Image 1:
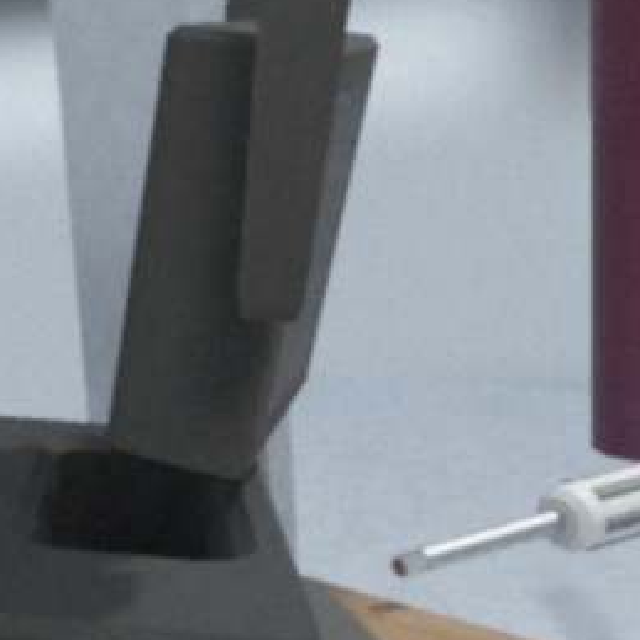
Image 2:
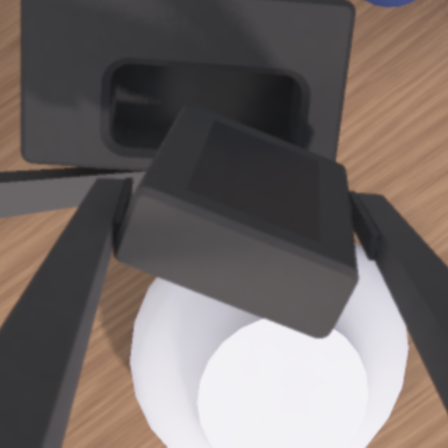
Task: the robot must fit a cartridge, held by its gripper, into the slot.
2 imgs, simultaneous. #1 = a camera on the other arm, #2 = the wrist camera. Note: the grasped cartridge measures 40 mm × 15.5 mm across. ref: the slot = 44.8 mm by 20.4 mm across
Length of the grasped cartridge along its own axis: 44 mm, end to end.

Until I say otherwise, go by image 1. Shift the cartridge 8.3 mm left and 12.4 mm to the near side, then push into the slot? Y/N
No. Swing the cartridge's rear end 4° left and 9° to the far side, pivoting on its leading end. Twist it 16° counterclockwise, as seen from its rear end. Then make that move, and push it straight in.

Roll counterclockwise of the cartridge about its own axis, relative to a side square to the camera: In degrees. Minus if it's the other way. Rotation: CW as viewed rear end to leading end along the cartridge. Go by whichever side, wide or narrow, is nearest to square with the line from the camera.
-11

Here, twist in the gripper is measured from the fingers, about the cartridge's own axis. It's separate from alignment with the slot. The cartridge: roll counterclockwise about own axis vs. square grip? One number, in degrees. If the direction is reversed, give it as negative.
-16
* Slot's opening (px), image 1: (135, 485)
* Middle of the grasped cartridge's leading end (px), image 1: (214, 415)
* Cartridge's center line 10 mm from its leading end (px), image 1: (228, 336)
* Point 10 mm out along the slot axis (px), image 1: (142, 398)
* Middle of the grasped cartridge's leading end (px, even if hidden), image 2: (255, 161)
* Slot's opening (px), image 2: (205, 113)
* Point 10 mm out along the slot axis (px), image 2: (206, 126)
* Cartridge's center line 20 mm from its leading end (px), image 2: (247, 201)
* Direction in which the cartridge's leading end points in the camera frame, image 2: [0.10, -0.32, 0.94]
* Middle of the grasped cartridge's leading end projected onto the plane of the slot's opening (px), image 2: (253, 152)
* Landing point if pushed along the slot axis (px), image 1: (209, 465)

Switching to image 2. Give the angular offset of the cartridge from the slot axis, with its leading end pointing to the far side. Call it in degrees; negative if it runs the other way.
-2
